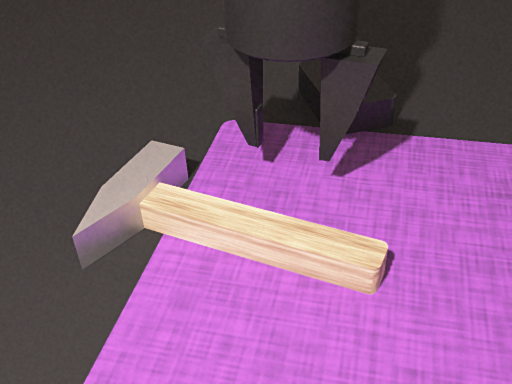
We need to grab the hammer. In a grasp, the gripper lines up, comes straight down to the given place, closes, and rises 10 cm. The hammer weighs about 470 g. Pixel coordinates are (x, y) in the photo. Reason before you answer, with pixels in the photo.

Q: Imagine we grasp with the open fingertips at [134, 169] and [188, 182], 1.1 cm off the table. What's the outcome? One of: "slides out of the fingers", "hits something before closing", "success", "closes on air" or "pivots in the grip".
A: Way in: clear.
The fingers overlap it by 1.5 cm from their tips.
Width at the pads: 2.6 cm
Once gripped, the pads press on it head-on.
Weight: about 470 g
Center of mass: [147, 196], 2.6 cm horizontally from the middle of where it's gripped
The pads can hold that.
Answer: success
